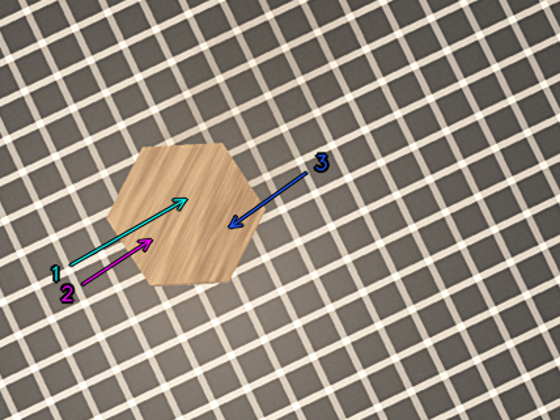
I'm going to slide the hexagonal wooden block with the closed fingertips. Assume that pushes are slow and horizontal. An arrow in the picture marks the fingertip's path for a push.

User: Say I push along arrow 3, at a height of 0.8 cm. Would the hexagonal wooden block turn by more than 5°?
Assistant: Yes.
